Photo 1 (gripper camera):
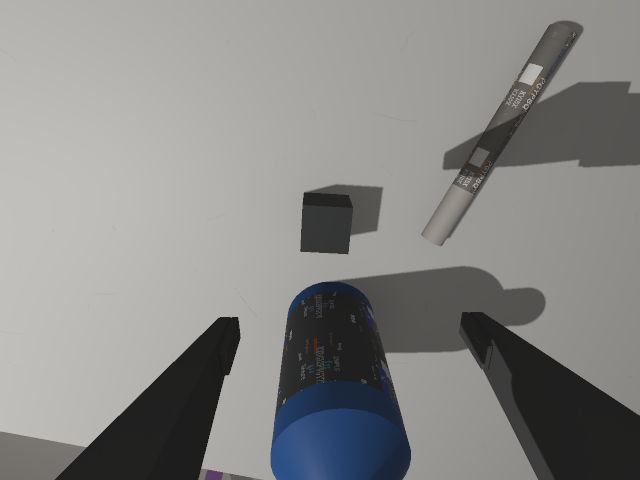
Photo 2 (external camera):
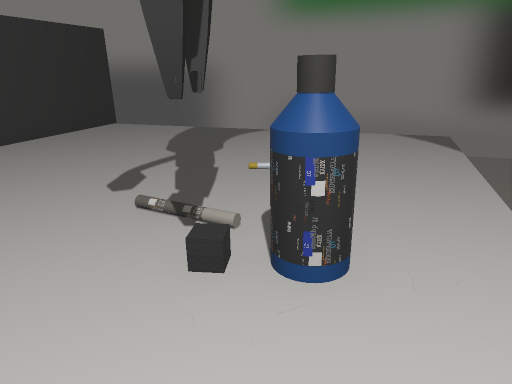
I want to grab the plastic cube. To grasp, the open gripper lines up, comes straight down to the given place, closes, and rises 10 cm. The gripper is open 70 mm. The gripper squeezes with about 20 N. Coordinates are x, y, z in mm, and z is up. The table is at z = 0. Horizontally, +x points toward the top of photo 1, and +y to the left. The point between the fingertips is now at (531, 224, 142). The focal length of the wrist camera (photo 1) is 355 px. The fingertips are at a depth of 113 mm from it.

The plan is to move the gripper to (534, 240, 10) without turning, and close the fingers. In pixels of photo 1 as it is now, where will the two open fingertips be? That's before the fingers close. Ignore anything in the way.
(254, 203) and (360, 201)

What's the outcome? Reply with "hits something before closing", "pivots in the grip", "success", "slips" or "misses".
success

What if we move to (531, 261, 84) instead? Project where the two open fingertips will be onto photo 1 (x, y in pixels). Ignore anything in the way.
(183, 253) and (334, 250)

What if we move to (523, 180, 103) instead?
(361, 288) and (525, 285)

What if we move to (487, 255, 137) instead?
(168, 418) and (355, 414)

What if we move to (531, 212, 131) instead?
(281, 310) and (483, 306)

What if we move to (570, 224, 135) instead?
(233, 203) and (470, 199)

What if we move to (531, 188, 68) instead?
(338, 239) and (475, 236)

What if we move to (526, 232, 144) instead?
(214, 346) and (435, 341)

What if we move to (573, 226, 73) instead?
(256, 157) and (411, 155)
